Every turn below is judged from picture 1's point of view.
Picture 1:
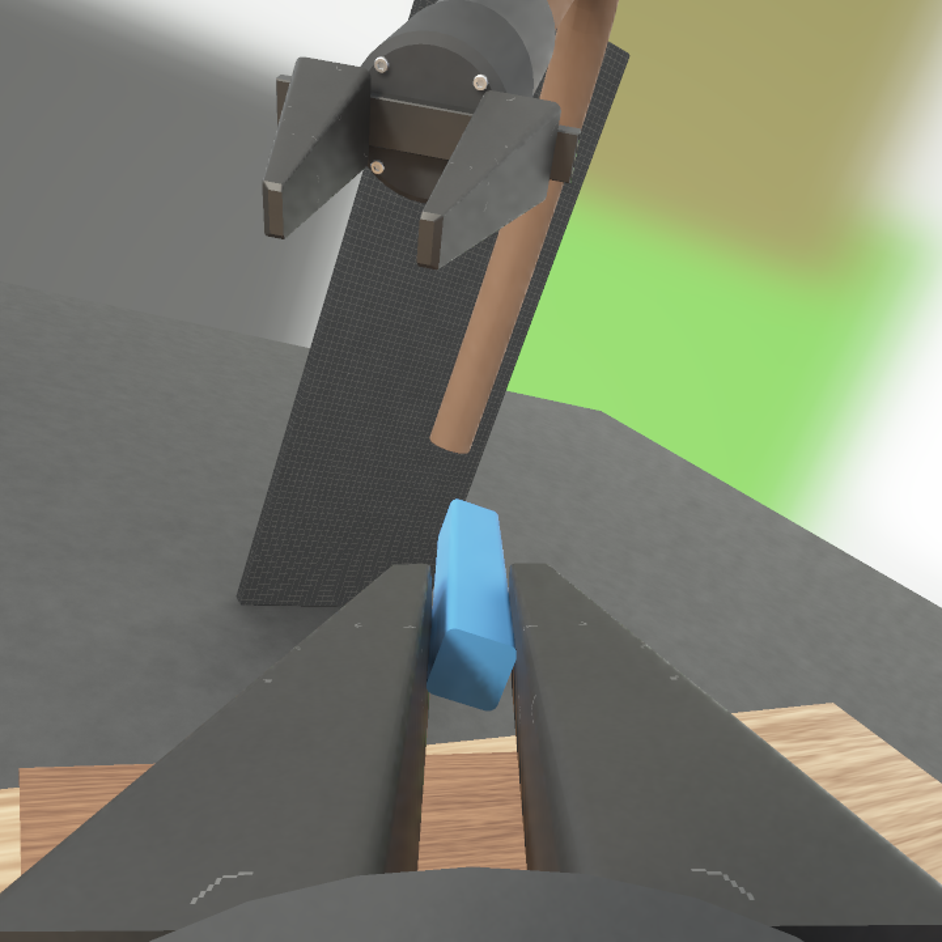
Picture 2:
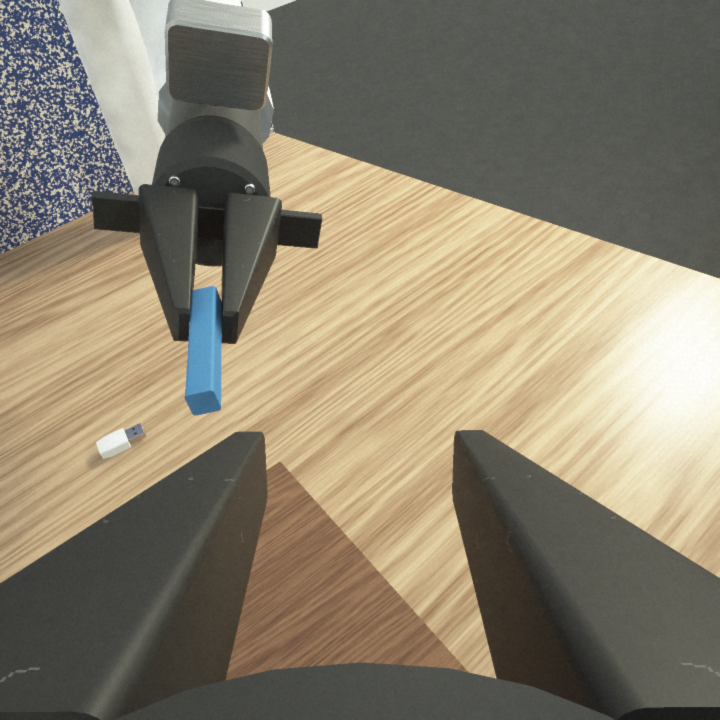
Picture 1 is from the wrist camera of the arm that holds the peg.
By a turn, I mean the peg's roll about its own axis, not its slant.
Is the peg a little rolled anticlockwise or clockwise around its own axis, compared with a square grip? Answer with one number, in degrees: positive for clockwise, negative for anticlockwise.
20
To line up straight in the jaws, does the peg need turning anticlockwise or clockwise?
anticlockwise
